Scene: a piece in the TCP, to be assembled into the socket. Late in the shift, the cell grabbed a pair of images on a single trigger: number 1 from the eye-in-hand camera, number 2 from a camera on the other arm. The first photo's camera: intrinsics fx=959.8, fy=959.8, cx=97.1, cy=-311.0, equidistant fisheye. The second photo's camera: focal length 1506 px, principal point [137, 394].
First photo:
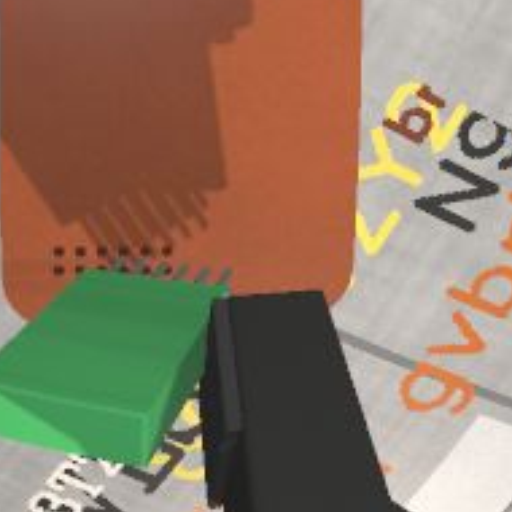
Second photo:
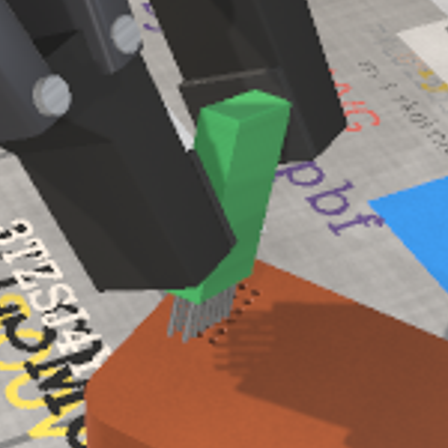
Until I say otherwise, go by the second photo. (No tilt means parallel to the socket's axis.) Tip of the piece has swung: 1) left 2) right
1

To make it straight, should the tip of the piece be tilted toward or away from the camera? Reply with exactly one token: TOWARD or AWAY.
AWAY

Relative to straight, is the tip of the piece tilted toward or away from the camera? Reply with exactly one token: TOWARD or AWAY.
TOWARD
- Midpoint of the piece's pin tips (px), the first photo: [174, 275]
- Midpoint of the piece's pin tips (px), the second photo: [198, 325]

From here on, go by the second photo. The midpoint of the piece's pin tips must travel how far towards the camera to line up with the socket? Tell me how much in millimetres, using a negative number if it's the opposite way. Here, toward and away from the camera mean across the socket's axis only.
-5.7

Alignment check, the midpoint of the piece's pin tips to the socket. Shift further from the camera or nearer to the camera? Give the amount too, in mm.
5.7 mm further
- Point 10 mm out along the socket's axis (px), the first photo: [113, 295]
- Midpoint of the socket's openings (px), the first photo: [112, 261]
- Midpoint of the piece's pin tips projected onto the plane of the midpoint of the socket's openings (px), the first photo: [172, 267]

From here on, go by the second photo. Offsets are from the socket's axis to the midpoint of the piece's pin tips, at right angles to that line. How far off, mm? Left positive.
4.3 mm

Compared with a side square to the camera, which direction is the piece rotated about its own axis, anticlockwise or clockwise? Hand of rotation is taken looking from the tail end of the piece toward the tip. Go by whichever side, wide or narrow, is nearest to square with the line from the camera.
Clockwise
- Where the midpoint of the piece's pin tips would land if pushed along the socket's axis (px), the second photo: [198, 338]
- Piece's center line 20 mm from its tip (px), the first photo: [114, 353]
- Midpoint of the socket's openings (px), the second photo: [227, 312]
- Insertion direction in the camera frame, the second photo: [0.00, 0.68, 0.73]
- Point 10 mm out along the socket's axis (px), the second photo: [230, 264]
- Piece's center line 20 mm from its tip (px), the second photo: [226, 201]
